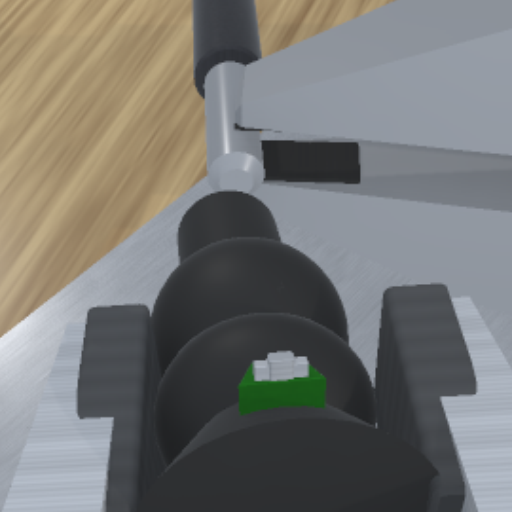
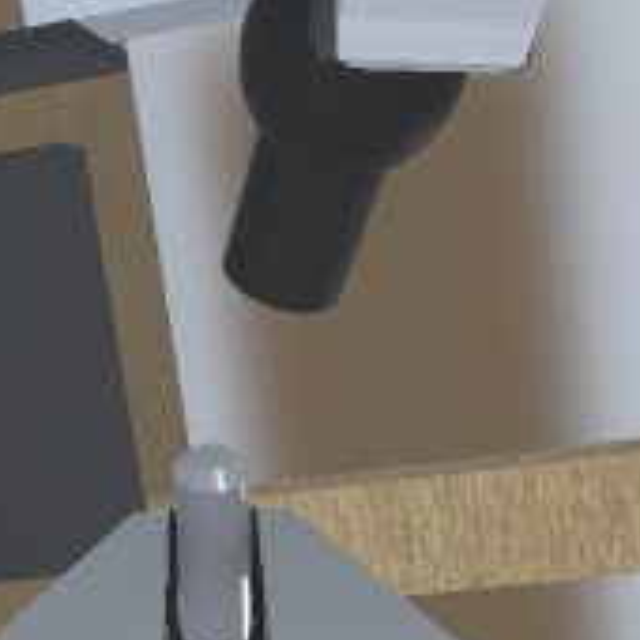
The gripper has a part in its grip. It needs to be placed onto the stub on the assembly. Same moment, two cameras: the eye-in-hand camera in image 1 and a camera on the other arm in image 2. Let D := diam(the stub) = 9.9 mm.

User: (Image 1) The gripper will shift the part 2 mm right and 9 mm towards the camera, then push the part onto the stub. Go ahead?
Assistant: No. That move goes the wrong way. Swing the part's tail end 4.1 degrees left and 14.7 degrees away from the camera, pivoting on its leading end. Move the part 2 mm right and 9 mm away from the camera. Then slide it straight on.
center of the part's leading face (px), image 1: [227, 236]
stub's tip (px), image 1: [236, 183]
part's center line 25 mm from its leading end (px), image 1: [246, 332]
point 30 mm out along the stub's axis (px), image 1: [245, 311]
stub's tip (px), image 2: [211, 455]
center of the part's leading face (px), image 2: [281, 279]
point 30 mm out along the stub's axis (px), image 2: [205, 233]
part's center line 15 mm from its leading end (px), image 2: [320, 158]
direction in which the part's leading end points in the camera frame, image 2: [-0.23, 0.70, 0.68]
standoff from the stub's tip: 23 mm
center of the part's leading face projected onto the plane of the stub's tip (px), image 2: [278, 443]
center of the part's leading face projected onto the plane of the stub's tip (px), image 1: [221, 140]
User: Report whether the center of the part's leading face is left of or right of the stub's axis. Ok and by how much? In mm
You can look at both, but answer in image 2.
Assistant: 9 mm right
